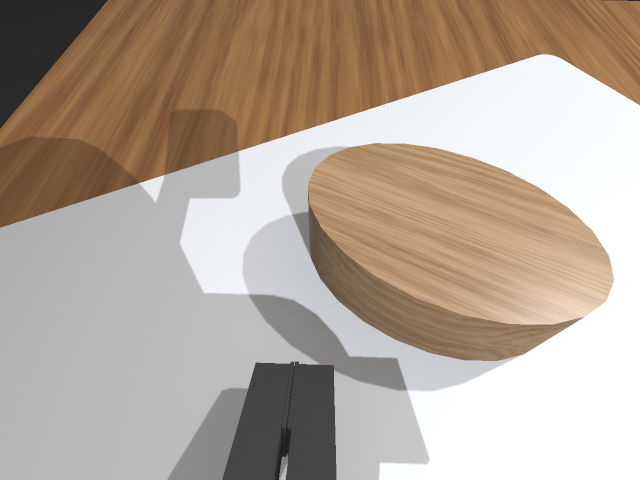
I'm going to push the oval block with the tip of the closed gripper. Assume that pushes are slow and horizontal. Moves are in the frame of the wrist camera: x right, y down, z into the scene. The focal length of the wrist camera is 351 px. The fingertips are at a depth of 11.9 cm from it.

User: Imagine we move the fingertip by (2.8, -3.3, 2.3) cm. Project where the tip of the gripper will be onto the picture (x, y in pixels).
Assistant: (367, 269)

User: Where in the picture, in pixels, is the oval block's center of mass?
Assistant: (433, 246)

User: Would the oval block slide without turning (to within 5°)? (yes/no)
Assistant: no
